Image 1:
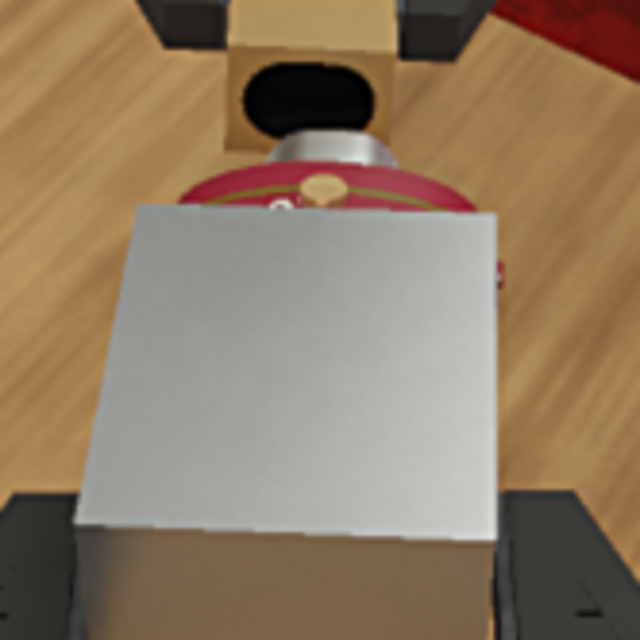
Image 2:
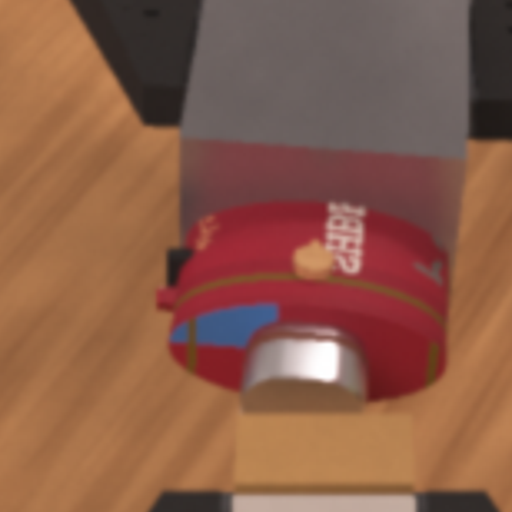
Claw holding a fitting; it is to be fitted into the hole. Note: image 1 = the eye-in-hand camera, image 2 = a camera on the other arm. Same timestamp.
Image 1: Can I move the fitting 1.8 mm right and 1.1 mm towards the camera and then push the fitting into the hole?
Not yet. That move goes the wrong way. Tilt the fitting's rear end 3 deg right, pivoting on its tip. Turn it 3 deg clockwise, as seen from its rear end. Move the fitting 1.8 mm left and 1.1 mm towards the camera. Then slide it straight in.

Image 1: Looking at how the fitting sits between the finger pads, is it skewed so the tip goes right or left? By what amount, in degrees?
right, 4 deg

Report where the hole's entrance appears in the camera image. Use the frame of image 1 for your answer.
(309, 102)

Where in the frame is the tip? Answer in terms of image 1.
(331, 168)

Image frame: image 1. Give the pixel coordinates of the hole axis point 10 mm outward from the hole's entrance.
(307, 178)

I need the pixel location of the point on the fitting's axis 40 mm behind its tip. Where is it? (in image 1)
(298, 528)

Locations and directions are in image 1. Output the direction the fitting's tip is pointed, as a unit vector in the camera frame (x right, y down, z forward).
[0.07, -0.67, 0.74]

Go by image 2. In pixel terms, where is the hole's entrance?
(325, 462)

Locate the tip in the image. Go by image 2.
(302, 410)

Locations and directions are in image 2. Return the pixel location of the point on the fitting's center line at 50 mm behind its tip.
(335, 62)

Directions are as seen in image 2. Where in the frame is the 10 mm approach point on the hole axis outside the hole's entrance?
(325, 377)

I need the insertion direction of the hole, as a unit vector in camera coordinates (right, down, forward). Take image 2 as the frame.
[0.00, 0.71, -0.70]

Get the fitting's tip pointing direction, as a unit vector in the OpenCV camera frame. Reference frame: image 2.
[-0.05, 0.72, -0.69]

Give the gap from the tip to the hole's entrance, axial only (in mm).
7.2 mm

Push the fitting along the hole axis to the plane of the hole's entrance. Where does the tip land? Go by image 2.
(300, 472)

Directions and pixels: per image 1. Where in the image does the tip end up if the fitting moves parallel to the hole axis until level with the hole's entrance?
(332, 114)
